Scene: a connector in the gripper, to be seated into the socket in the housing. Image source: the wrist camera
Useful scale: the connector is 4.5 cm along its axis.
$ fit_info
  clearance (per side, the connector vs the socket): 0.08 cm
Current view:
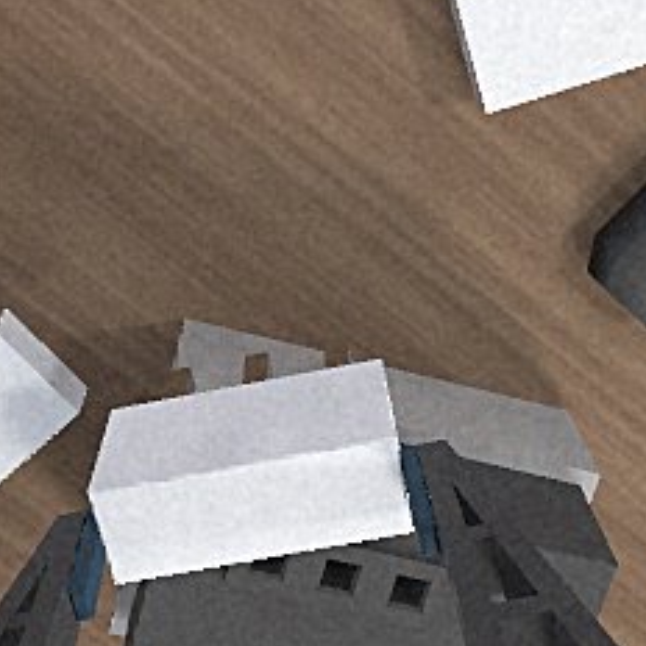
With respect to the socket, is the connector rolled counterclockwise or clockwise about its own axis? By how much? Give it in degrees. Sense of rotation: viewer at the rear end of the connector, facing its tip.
Counterclockwise, 26.6°
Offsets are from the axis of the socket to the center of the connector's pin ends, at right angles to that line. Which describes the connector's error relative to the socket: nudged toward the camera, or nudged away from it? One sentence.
It's nudged toward the camera.
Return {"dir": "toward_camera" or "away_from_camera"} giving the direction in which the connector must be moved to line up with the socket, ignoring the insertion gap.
{"dir": "away_from_camera"}
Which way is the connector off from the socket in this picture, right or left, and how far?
Left, 10.6 mm
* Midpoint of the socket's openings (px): (338, 577)
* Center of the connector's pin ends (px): (259, 364)
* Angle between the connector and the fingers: 2.4°
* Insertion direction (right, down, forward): [0.01, -0.34, 0.94]
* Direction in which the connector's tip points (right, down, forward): [0.03, -0.36, 0.93]
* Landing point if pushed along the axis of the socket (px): (259, 348)
